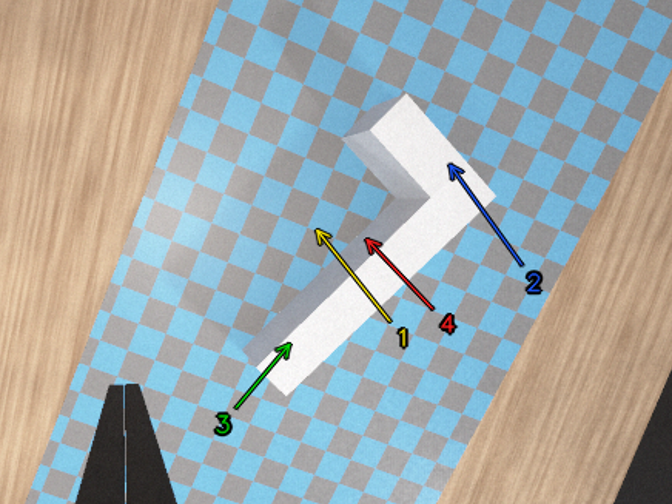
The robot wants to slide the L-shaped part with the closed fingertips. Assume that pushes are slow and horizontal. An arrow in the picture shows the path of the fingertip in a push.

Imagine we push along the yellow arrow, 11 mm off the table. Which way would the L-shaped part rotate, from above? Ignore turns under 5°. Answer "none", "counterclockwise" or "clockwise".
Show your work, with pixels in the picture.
The push goes from (389, 321) to (317, 230).
In the picture, it goes mostly up.
The center of mass is at (368, 248).
The push's line passes left of the center of mass.
Pushing up, left of the center of mass, turns it clockwise.
Answer: clockwise
